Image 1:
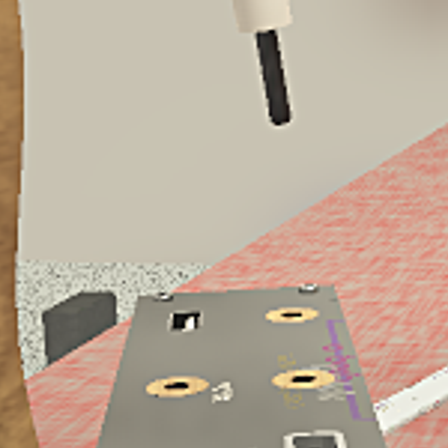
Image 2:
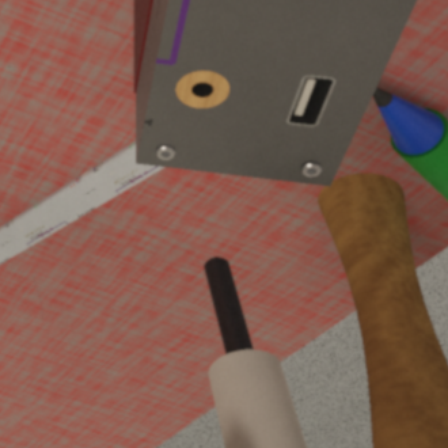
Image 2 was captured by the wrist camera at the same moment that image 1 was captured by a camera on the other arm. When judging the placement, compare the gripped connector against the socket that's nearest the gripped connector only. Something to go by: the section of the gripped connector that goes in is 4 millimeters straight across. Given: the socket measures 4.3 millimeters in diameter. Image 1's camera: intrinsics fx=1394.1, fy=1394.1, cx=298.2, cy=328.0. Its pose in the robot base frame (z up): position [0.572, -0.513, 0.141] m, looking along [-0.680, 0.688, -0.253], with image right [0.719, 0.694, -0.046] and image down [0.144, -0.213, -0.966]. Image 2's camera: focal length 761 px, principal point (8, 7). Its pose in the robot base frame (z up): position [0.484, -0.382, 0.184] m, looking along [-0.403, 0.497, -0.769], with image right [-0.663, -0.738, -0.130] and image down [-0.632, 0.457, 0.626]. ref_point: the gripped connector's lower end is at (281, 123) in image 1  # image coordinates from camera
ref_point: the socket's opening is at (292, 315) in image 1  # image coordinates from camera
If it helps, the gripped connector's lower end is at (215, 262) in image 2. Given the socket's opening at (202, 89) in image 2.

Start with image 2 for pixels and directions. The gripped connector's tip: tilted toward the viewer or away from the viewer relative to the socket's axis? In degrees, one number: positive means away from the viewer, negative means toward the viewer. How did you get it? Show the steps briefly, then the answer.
If it were straight, the gripped connector would be seen about 57° from end-on
It's seen about 54° from end-on
Its tail end leans 57 - 54 = 3° toward the viewer, so its tip points away from the viewer
Answer: 3
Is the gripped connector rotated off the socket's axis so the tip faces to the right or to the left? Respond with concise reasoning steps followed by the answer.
Tip at (215, 262)
20 mm back along its center line: (248, 384)
If it were straight, that would be at (227, 389)
The difference has a component of 21.9 px to the right
At about 7.51 px/mm, that's 21.9 / 7.51 = 2.9 mm
Its tail end leans asin(2.9 / 20) = 8° that way, so its tip points to the left
Answer: left
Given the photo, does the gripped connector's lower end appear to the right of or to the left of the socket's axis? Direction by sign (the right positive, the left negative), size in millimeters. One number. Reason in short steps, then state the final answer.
Tip at (215, 262), socket at (202, 89)
Gap along the axis ≈ 36.5 mm
Pushed straight in, it lands at (200, 98)
Its miss has a component of 2.4 px to the left
Scale that way ≈ 5.27 px/mm
Offset = 2.4 / 5.27 = 0.5 mm
Answer: -0.5
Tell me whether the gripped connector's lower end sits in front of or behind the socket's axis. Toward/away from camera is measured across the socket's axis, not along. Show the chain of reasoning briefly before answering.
Image 2: tip at (215, 262), socket at (202, 89)
Image 1: tip at (281, 123), socket at (292, 315)
Let g be the gap along the axis, d the offset away from image 2's camera, and s the offset to the right in image 2
s ≈ -0.5 mm
In image 2 it looks 27.4 mm out along the axis: 0.71 g + 0.71 d = 27.4
In image 1 it looks 35.9 mm out along the axis: 0.97 g + 0.23 d - 0.07 s = 35.9
Solving: g = 36.5 mm, d = 2.1 mm
Answer: behind
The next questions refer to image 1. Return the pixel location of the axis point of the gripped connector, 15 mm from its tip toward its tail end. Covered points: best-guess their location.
(267, 43)
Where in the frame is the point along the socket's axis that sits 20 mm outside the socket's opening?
(287, 212)
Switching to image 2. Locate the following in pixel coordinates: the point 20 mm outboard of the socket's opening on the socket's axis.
(210, 171)
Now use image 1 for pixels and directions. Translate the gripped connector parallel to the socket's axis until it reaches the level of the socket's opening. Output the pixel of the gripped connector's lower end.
(290, 312)
